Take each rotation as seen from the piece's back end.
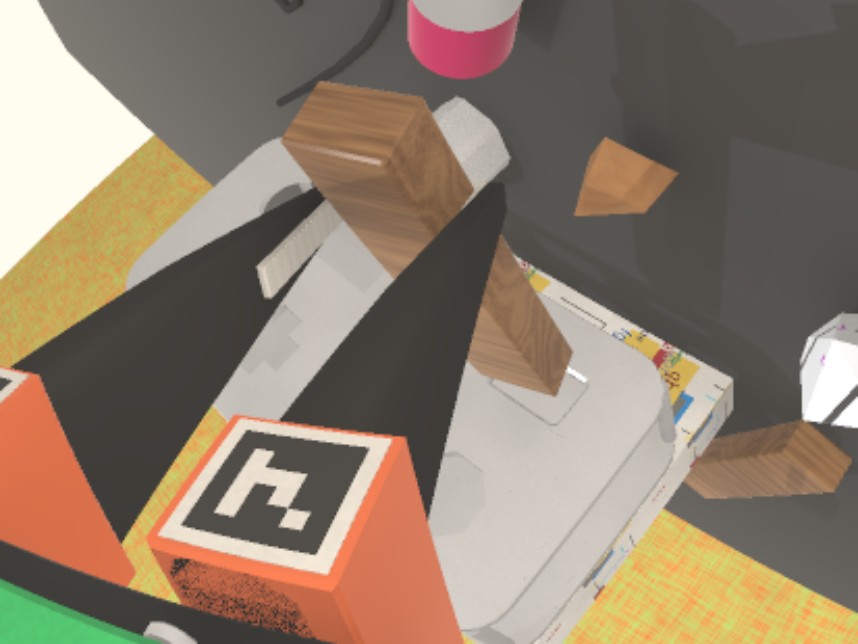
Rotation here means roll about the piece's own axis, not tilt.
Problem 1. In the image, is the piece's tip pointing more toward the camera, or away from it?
away

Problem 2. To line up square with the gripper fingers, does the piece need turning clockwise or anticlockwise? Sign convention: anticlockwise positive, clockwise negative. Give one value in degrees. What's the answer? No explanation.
15

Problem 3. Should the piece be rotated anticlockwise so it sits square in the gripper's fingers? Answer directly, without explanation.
yes
